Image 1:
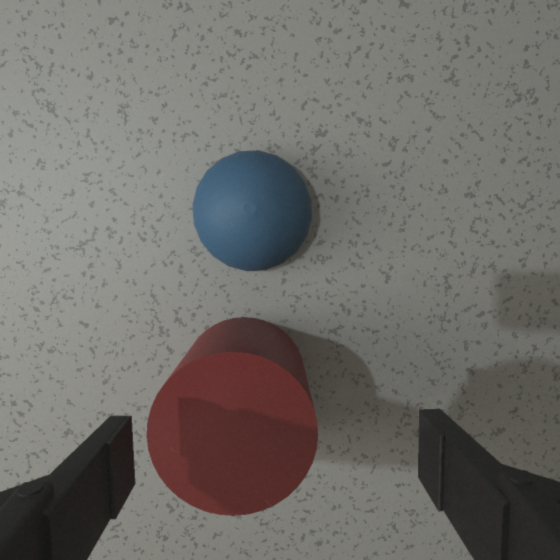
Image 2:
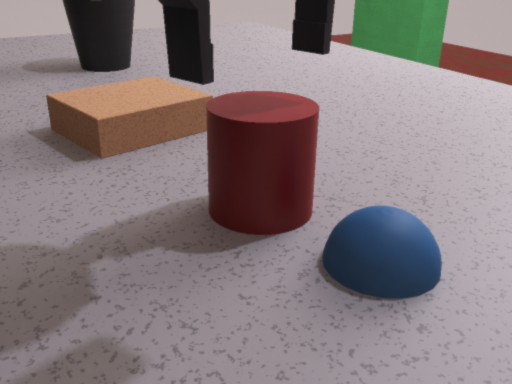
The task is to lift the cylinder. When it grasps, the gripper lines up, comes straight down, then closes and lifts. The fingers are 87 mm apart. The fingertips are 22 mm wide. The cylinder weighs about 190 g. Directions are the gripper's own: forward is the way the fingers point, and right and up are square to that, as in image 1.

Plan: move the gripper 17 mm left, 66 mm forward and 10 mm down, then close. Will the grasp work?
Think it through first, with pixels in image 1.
Open fingertips: [144, 398] and [333, 394]
Their height above the table: 27 mm
Way in: clear.
The fingers overlap it by 39 mm from their tips.
Width at the pads: 63 mm
Once gripped, the pads press on it head-on.
Weight: about 190 g
Center of mass: [239, 401], 0 mm horizontally from the middle of where it's gripped
The pads can hold that.
Answer: Yes
